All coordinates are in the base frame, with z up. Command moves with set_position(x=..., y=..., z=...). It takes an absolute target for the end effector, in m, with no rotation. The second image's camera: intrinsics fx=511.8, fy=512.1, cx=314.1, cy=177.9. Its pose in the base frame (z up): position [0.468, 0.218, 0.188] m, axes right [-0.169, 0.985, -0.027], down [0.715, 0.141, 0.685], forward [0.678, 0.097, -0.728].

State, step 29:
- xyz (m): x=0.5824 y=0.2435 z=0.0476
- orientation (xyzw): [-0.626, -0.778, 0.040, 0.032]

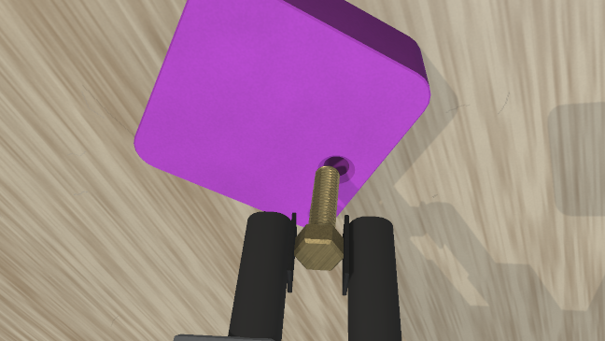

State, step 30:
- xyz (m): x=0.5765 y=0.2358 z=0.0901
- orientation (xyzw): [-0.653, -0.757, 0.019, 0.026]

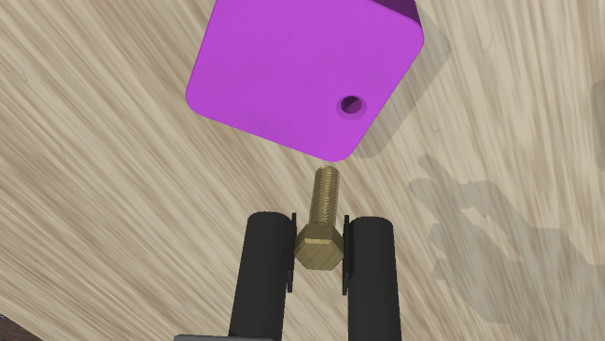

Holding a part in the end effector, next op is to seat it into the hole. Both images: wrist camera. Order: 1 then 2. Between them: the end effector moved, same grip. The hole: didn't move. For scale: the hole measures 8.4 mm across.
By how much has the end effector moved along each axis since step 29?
x=-0.0059 y=-0.0077 z=0.0425
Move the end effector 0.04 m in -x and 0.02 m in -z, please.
set_position(x=0.5365, y=0.2358, z=0.0701)
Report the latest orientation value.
[-0.653, -0.757, 0.019, 0.026]
